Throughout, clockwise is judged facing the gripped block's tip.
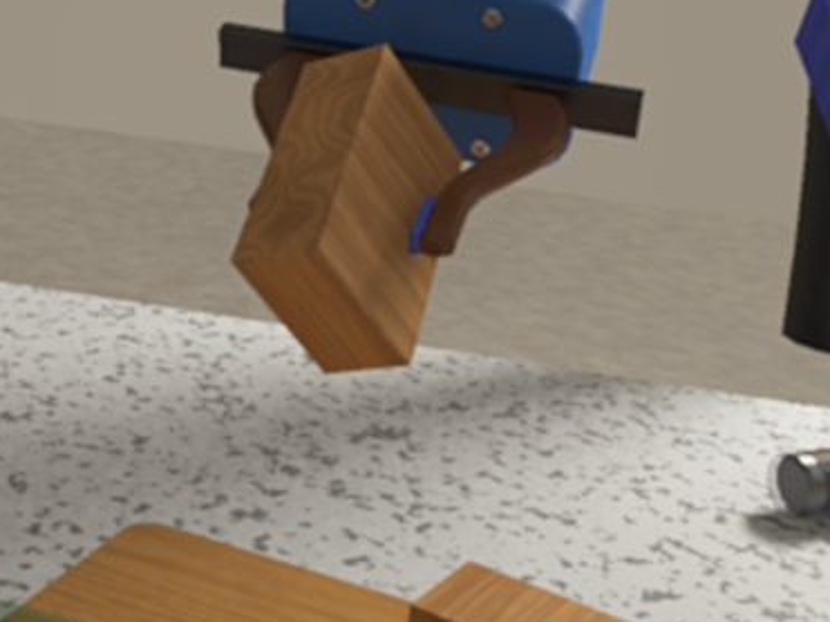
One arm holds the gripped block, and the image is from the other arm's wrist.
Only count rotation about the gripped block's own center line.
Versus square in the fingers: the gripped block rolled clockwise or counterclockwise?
Counterclockwise
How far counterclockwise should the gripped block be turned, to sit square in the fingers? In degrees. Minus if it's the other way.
-27
